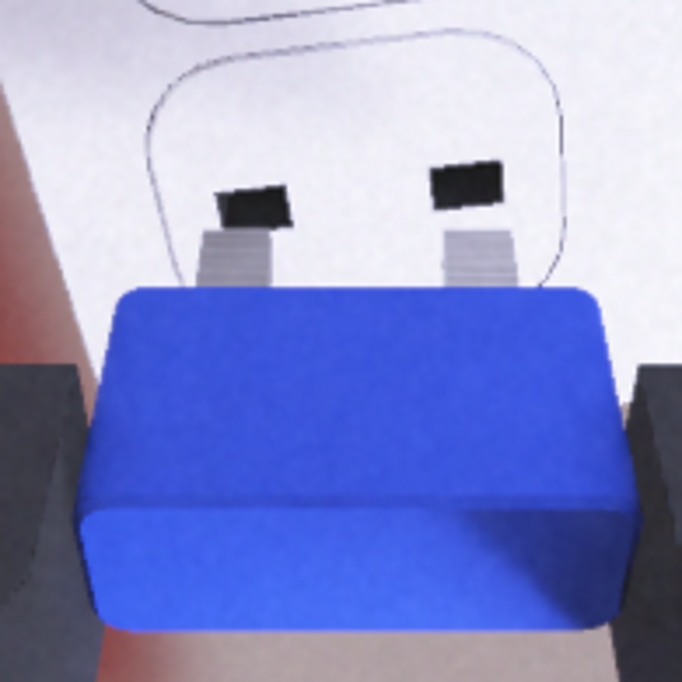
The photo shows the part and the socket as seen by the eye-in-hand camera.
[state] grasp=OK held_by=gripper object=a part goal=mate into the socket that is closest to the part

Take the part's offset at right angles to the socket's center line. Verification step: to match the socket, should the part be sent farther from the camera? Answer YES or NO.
YES
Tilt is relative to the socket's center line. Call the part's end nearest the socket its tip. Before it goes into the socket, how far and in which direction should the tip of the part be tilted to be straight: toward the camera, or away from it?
4° away from the camera
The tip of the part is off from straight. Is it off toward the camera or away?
toward
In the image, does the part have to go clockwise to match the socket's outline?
No.
